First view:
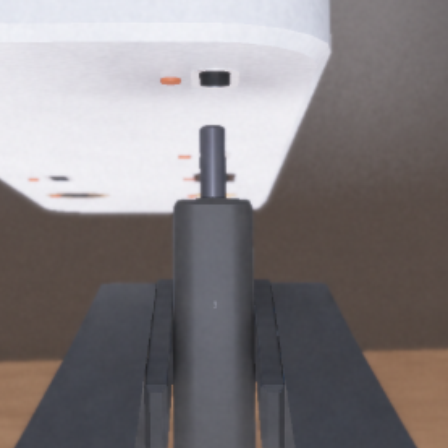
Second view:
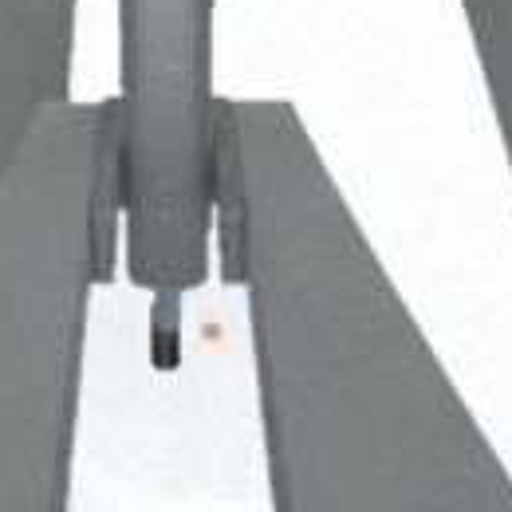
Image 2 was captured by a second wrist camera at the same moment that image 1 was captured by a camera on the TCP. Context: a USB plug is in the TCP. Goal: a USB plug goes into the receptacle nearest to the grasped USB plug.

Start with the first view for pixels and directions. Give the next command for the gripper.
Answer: It's lined up and straight, so guide it straight in.
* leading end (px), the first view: [212, 131]
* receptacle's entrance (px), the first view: [214, 78]
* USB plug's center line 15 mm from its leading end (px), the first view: [213, 288]
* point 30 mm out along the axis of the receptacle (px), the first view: [216, 396]
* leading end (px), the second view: [168, 296]
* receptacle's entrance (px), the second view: [165, 333]
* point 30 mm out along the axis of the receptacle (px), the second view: [164, 90]
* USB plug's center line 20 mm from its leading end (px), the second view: [166, 135]
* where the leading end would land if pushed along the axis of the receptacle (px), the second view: [168, 333]
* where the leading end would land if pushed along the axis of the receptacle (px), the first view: [212, 78]
